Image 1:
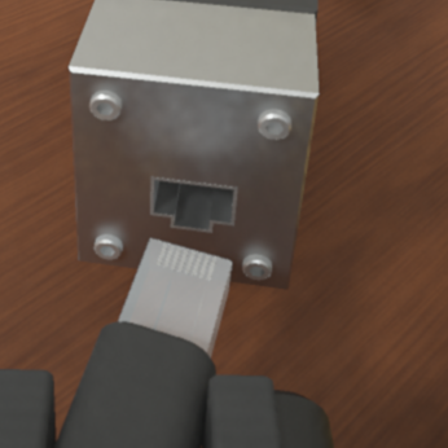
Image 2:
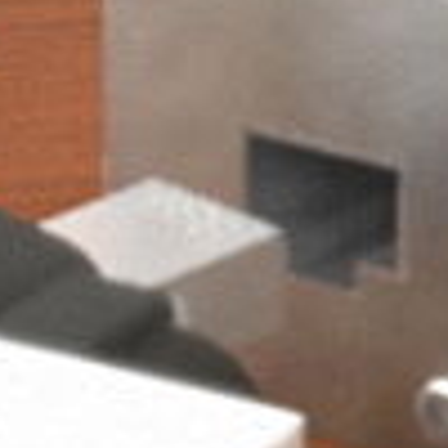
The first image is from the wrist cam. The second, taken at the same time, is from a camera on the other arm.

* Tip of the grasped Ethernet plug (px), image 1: (189, 263)
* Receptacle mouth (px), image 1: (192, 201)
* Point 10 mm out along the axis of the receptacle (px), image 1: (185, 254)
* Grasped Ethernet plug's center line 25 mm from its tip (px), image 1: (131, 443)
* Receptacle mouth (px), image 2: (322, 201)
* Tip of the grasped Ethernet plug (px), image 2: (220, 250)
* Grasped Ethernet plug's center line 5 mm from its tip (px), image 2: (161, 275)
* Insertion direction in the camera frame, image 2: [0.67, -0.38, 0.63]
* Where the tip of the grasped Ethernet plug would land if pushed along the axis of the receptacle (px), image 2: (332, 191)
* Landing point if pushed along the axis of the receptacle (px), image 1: (198, 198)

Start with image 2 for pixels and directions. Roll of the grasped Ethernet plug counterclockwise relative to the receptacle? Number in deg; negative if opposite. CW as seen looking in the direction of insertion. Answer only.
-1

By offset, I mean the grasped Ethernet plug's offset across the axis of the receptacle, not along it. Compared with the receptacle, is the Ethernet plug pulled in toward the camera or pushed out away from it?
Pulled in

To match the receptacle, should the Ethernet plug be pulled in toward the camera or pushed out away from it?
Pushed out

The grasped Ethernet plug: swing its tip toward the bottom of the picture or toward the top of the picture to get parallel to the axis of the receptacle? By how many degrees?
Up, 4°

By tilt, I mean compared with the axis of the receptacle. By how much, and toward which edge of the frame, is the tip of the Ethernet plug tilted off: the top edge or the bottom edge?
4° toward the bottom edge

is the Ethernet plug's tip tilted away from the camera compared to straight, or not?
no

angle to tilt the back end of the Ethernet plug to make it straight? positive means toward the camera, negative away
+9°

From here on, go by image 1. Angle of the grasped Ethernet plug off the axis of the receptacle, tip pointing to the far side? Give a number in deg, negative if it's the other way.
-2

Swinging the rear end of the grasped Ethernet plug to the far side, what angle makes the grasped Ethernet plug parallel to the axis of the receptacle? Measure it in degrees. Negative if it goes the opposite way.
-2

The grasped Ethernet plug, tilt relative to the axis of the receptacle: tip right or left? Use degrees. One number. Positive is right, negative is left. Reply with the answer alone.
9
